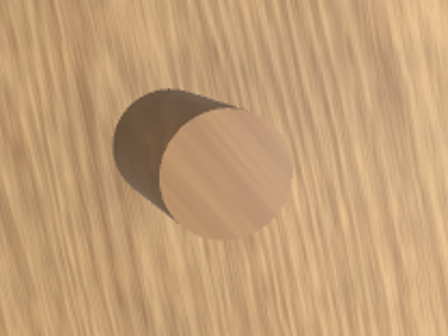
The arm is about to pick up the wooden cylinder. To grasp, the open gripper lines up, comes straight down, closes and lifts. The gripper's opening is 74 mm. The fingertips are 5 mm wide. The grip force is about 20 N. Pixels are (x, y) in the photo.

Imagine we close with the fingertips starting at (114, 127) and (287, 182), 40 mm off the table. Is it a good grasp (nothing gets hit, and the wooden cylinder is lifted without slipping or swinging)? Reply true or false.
true
